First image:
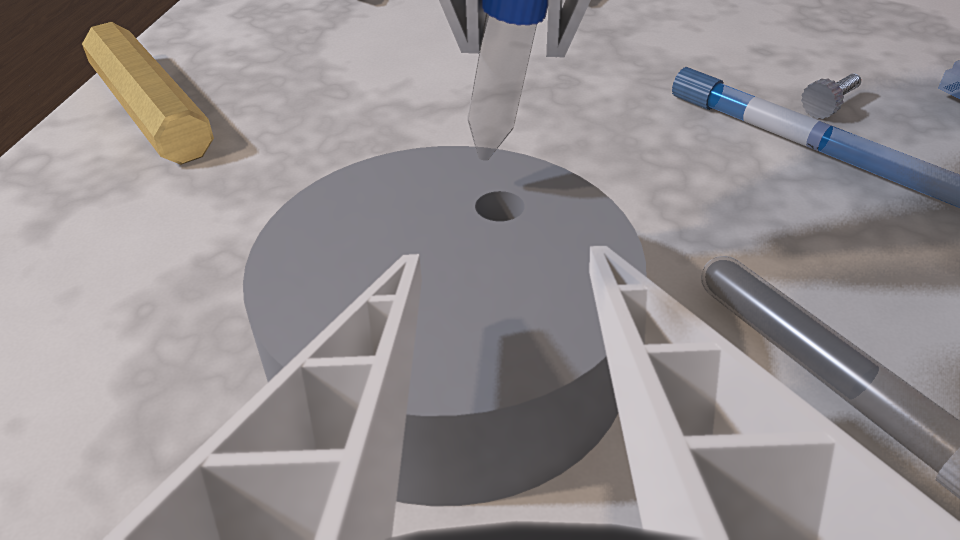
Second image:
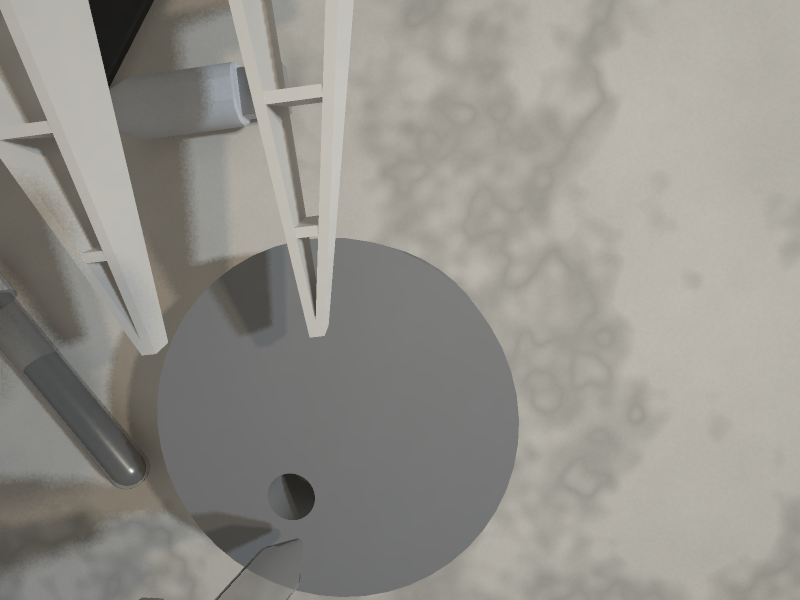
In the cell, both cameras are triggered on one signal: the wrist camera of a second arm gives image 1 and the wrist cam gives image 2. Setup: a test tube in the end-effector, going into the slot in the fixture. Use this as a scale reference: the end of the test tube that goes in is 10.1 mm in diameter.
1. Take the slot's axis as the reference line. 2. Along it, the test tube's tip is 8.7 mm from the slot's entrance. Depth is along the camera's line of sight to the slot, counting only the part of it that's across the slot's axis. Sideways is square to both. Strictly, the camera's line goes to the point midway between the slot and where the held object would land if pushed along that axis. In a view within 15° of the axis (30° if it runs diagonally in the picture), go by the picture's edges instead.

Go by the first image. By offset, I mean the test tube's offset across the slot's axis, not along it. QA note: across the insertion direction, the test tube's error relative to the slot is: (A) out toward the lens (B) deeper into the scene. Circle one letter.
B
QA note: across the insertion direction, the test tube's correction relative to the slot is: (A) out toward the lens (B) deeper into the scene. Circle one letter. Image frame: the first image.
A
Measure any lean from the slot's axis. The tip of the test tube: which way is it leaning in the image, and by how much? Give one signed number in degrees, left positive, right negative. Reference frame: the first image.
10°
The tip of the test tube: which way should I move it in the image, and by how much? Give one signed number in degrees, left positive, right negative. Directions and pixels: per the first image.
-10°
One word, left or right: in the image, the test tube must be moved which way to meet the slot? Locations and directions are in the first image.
right
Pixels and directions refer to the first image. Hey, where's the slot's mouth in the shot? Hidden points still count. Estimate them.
(499, 205)
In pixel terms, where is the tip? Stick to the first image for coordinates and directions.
(483, 157)
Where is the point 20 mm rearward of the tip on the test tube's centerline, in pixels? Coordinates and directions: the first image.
(500, 75)
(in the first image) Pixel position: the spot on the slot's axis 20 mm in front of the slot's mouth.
(500, 127)
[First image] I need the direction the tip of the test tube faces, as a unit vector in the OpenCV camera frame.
[-0.16, 0.73, 0.66]
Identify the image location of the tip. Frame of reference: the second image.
(298, 544)
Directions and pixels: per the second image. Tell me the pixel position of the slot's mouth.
(291, 496)
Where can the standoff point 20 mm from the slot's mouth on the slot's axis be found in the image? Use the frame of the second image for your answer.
(258, 547)
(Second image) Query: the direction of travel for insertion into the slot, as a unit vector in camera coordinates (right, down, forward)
[0.09, -0.08, 0.99]
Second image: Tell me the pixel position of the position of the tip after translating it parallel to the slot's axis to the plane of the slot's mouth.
(309, 522)
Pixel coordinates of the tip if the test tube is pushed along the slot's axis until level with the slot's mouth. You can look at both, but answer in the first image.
(484, 189)
